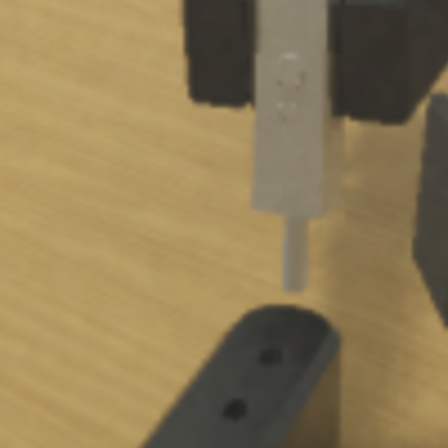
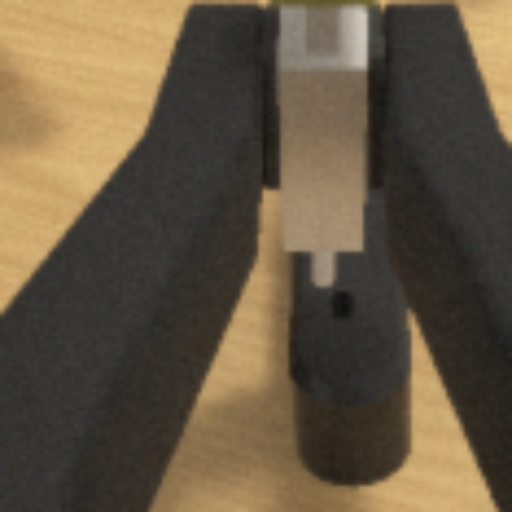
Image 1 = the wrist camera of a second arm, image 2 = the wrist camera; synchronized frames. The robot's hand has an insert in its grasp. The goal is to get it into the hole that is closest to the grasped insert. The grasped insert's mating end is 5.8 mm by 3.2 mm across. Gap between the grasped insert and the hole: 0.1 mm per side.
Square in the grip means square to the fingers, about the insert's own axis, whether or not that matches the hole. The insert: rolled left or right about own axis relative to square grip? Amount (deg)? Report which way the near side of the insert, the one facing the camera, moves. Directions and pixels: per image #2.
Hard to tell from this view: somewhere between 9° left and 29° right. A closer look or another angle would help.

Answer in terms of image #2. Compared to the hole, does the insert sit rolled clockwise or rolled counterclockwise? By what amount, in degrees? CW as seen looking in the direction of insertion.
Unclear from this view: somewhere between 31° clockwise and 8° counterclockwise. I'd look again from closer, or from another side.

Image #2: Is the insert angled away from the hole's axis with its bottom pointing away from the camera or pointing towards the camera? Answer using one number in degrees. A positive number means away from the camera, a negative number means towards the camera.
11

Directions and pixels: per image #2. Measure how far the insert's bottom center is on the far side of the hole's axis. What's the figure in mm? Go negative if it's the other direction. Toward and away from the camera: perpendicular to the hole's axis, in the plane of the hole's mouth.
-3.3

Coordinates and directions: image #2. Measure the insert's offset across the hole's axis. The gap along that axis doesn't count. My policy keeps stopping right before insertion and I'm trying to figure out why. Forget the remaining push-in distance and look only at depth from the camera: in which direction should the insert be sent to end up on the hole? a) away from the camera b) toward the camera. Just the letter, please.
a

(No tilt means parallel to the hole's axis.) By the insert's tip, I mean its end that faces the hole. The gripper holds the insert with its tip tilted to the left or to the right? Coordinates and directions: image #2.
The tip is tilted to the left.
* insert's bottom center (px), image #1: (294, 289)
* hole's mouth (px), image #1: (272, 355)
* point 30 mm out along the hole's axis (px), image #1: (275, 173)
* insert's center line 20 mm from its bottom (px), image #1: (299, 160)
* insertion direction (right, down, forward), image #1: [0.03, 0.97, 0.26]
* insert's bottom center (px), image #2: (323, 271)
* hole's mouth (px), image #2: (341, 304)
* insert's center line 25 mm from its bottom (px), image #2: (323, 157)
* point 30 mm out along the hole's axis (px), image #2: (333, 146)
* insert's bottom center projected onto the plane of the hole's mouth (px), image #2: (325, 320)
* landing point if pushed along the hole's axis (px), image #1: (293, 348)
